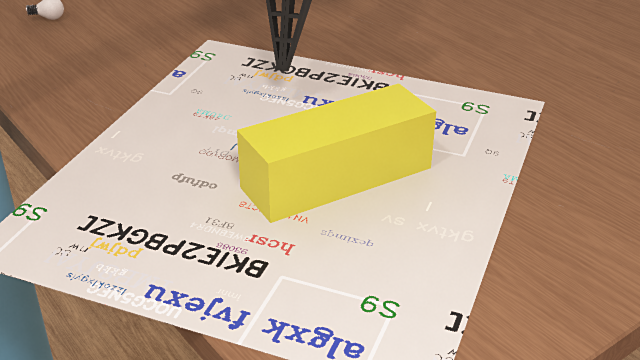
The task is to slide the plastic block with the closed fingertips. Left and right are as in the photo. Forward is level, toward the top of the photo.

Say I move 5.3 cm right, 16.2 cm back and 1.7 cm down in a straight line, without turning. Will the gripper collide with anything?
Yes
